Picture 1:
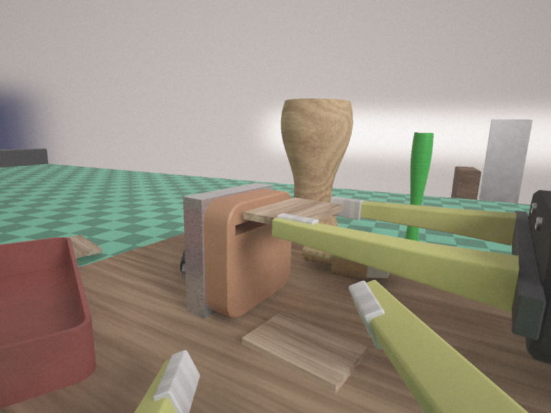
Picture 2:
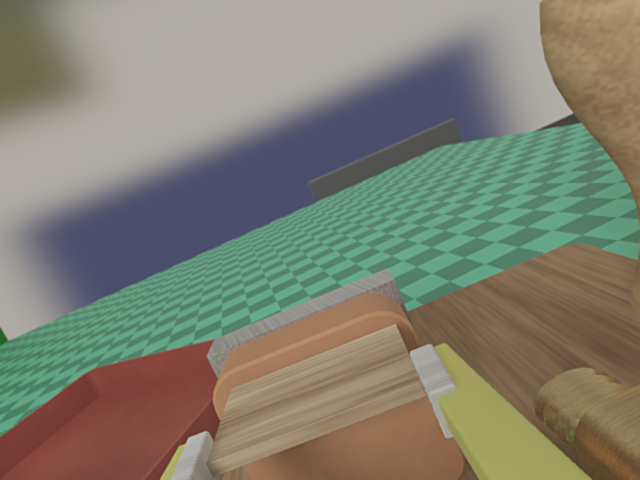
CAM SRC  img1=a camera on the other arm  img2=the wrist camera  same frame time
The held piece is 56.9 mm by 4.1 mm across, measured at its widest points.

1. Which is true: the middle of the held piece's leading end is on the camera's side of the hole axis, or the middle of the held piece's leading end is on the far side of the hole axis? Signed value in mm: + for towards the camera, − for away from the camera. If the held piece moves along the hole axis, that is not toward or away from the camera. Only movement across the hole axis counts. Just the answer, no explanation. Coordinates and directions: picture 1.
-0.1
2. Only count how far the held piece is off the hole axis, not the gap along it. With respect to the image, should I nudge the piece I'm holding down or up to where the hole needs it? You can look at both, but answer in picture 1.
down
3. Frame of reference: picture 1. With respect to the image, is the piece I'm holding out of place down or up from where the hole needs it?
up
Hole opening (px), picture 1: (264, 220)
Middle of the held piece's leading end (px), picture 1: (271, 207)
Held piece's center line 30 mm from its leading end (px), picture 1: (313, 214)
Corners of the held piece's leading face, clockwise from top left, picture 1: (243, 211), (294, 197), (294, 203), (243, 218)
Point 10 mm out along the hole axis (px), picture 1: (277, 222)
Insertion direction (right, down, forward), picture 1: [-0.84, -0.14, 0.53]
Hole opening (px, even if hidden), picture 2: (317, 382)
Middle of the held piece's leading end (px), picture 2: (314, 362)
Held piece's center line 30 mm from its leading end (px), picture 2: (315, 416)
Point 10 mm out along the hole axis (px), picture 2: (318, 398)
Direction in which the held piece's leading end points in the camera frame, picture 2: [-0.01, -0.21, 0.98]
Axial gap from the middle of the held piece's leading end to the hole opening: 3.3 mm
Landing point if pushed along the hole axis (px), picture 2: (314, 357)
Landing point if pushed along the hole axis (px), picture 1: (267, 206)
